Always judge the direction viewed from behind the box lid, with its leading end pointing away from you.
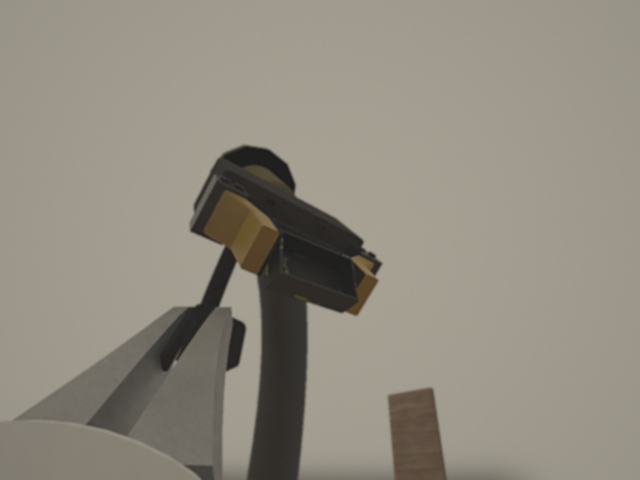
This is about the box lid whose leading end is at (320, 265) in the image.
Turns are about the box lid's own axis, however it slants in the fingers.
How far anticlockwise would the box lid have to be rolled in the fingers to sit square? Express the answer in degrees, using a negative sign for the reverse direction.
5
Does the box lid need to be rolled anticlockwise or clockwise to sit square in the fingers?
anticlockwise
